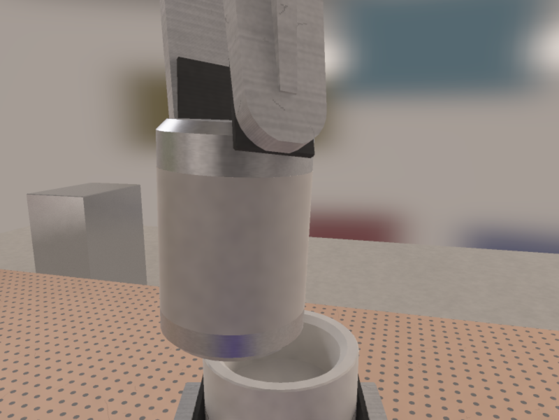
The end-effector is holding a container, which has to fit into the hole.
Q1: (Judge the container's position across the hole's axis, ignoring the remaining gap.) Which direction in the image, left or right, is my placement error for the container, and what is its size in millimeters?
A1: Left, 11.7 mm
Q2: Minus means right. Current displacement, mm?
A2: 11.7 mm
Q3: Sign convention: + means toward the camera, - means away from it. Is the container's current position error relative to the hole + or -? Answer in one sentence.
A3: The error is +.
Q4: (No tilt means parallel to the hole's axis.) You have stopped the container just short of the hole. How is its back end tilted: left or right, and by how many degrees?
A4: Right, 2°
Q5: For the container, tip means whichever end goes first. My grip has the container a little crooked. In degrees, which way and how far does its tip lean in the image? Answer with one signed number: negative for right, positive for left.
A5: 2°
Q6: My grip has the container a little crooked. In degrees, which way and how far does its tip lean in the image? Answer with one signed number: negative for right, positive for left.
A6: 2°
